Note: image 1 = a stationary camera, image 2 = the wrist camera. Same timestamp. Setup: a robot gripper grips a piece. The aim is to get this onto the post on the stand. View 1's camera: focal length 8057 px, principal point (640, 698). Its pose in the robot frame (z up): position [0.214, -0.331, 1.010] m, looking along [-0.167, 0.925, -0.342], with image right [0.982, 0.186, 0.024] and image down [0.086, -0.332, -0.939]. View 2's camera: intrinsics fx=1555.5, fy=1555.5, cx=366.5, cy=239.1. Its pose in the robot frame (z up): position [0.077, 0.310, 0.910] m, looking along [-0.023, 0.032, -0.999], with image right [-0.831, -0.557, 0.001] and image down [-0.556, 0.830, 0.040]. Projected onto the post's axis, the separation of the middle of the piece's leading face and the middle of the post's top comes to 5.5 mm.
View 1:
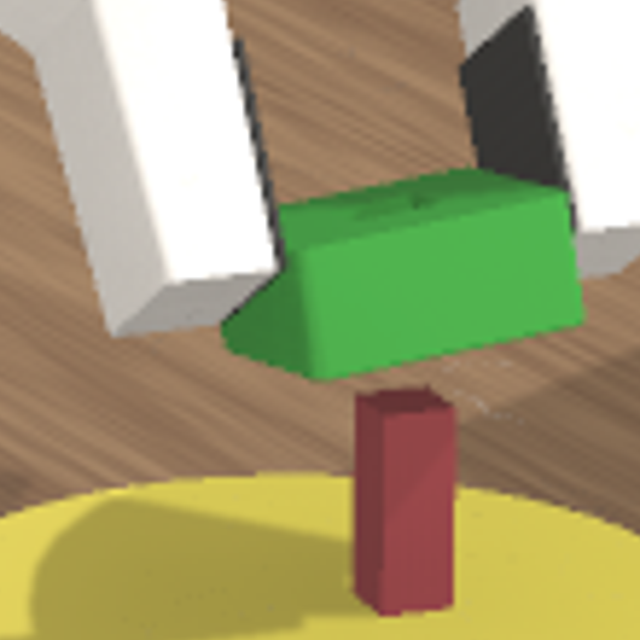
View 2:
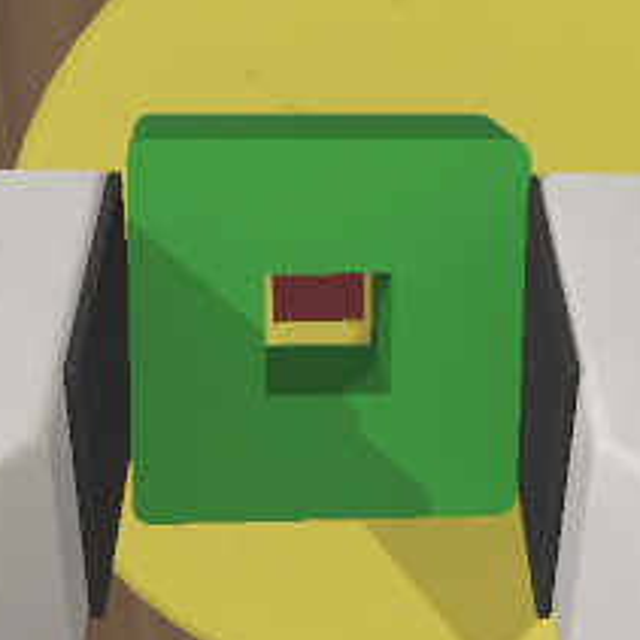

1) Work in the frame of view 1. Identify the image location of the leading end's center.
(403, 337)
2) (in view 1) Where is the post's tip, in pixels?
(405, 400)
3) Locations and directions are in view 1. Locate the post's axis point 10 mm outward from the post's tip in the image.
(407, 290)
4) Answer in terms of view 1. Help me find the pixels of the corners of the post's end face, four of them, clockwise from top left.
(354, 393), (426, 385), (456, 407), (384, 416)
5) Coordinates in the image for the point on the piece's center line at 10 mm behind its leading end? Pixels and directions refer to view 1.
(385, 224)
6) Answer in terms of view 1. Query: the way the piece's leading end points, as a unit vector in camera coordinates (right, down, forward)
[0.15, 0.96, 0.22]
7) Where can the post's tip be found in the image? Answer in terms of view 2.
(317, 275)
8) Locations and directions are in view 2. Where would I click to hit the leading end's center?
(315, 289)
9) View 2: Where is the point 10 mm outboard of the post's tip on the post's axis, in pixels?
(312, 285)
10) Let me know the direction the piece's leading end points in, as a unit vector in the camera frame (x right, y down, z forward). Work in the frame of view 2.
[-0.11, -0.22, 0.97]
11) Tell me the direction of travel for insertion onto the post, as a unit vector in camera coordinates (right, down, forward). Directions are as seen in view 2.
[0.00, -0.04, 1.00]
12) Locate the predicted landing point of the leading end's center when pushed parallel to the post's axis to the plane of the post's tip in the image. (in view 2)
(317, 284)
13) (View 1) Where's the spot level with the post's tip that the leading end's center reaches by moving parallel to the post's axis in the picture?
(402, 398)
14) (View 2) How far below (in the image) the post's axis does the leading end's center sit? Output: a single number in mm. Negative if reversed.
0.6
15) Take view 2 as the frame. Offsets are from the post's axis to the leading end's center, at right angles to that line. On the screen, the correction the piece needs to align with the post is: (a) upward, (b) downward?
(a) upward
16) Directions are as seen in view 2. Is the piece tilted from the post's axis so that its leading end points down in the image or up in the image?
up
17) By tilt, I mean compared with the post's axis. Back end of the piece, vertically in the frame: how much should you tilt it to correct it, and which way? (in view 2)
10°, up
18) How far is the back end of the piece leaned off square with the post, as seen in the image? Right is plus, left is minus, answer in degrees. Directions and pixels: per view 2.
6°
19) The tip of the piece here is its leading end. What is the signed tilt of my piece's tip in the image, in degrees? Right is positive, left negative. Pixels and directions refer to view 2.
-6°
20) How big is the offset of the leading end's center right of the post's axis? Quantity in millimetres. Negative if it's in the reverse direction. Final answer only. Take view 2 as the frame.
0.0
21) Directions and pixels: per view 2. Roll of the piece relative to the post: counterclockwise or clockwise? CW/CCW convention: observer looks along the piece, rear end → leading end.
clockwise
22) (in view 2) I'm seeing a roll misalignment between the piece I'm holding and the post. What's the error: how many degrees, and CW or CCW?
2° CW
